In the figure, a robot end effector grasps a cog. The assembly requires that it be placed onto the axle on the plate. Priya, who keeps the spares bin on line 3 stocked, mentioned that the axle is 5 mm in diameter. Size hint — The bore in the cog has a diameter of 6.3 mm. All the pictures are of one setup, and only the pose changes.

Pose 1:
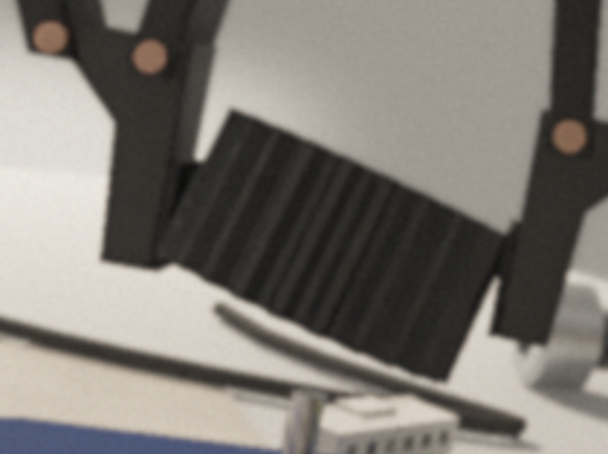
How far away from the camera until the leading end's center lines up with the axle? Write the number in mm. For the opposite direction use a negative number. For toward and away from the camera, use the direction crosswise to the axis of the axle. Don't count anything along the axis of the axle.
0.5
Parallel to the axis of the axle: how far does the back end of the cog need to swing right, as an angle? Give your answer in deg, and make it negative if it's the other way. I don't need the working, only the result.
-15.0
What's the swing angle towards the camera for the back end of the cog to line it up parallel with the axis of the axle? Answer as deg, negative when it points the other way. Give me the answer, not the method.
6.6
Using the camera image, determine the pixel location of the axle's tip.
[310, 393]
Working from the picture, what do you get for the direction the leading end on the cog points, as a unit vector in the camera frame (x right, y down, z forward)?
[-0.42, 0.89, -0.18]

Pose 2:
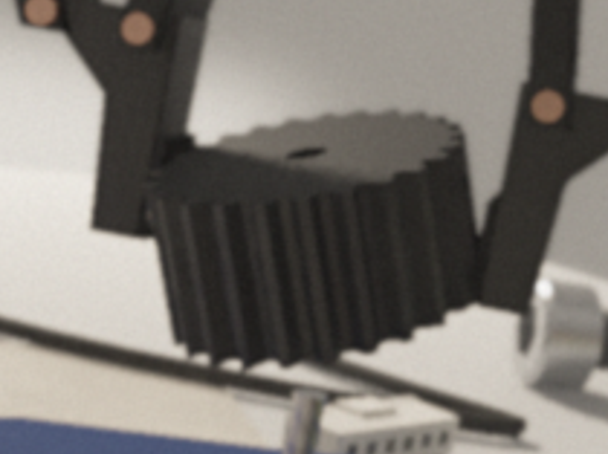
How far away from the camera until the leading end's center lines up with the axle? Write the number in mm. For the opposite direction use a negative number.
-3.2
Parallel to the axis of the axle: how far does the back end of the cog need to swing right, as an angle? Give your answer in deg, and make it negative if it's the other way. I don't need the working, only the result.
18.7
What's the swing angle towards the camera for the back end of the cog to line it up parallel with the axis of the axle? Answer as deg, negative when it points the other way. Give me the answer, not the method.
-11.8
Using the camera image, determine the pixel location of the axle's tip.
[310, 393]
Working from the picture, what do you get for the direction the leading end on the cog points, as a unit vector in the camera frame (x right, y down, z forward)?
[0.12, 0.97, 0.20]

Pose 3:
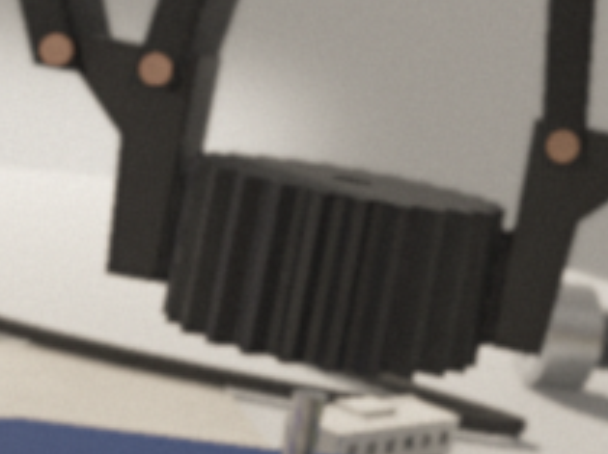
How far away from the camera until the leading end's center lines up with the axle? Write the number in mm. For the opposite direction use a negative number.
0.0
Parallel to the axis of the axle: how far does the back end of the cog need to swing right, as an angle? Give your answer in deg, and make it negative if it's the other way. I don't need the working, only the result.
0.0
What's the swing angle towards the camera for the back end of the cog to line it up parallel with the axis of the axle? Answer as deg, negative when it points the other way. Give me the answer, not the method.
0.0
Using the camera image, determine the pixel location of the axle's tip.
[310, 393]
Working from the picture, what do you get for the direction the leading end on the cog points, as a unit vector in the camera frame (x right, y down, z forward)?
[-0.19, 0.98, -0.03]

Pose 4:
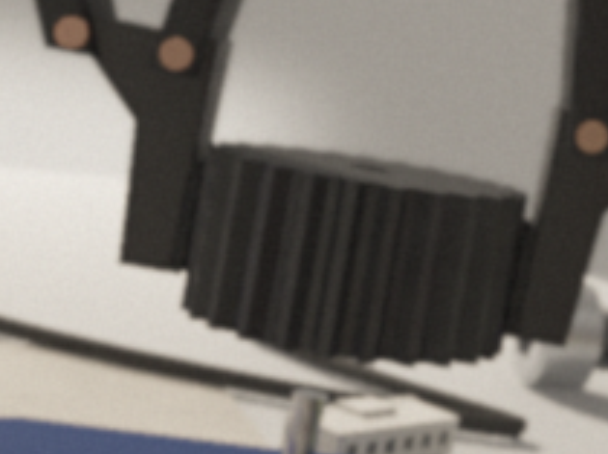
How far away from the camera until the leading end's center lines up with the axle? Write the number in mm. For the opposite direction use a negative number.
3.9
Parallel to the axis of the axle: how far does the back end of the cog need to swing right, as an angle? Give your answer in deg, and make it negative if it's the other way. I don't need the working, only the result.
1.1
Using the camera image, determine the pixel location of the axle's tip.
[310, 393]
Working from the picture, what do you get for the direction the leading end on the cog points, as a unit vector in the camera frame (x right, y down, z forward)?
[-0.17, 0.99, -0.03]

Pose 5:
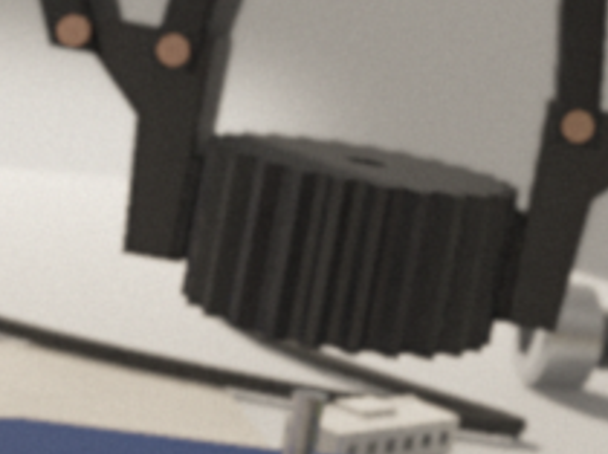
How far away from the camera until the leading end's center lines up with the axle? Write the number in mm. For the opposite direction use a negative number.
-3.0
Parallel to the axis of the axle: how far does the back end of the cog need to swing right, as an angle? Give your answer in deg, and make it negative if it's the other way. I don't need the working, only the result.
0.3
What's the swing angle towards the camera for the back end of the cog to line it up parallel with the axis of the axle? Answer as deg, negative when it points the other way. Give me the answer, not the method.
-2.4
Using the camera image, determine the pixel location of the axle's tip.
[310, 393]
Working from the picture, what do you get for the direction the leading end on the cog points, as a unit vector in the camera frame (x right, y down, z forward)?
[-0.19, 0.98, 0.01]

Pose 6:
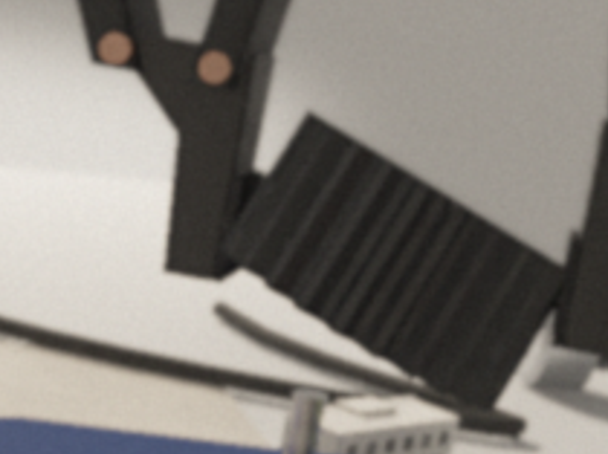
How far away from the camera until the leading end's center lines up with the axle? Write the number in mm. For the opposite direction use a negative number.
0.8
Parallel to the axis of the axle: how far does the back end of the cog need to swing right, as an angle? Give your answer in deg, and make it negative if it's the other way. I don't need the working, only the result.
-21.1
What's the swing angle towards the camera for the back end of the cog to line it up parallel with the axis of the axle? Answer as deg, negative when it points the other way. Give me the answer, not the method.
3.9
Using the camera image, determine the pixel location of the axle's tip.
[310, 393]
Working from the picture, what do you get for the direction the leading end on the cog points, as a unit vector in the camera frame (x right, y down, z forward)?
[-0.52, 0.85, -0.13]

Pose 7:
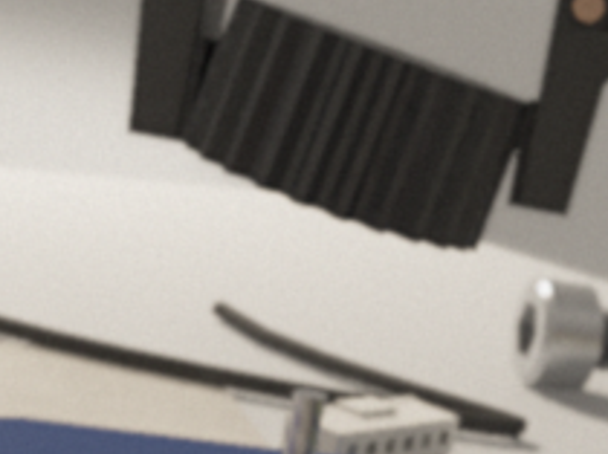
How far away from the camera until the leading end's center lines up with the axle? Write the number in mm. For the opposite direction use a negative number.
-2.4
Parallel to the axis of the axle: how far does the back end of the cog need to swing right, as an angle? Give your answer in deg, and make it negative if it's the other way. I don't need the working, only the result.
-10.2
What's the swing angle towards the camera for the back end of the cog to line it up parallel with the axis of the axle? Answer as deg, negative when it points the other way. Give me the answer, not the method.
-1.6
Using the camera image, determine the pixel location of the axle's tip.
[310, 393]
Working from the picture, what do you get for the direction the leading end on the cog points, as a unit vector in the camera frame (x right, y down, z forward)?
[-0.36, 0.93, -0.03]

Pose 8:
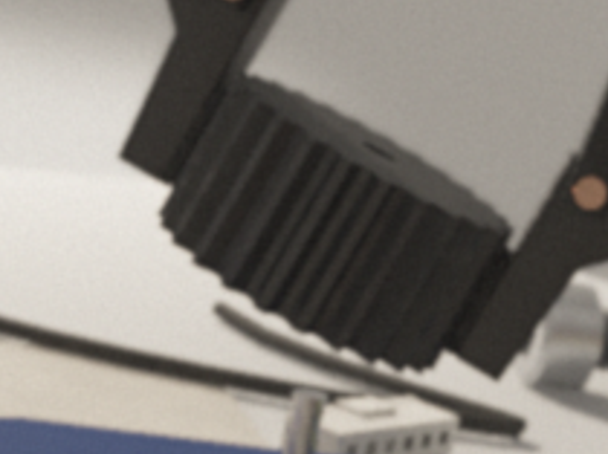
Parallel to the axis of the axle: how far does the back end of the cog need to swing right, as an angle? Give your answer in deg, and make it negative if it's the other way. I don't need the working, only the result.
-19.3
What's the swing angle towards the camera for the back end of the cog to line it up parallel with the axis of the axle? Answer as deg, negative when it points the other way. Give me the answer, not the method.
-4.0
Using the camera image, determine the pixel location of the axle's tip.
[310, 393]
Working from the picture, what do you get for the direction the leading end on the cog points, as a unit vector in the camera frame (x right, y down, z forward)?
[-0.51, 0.86, -0.01]
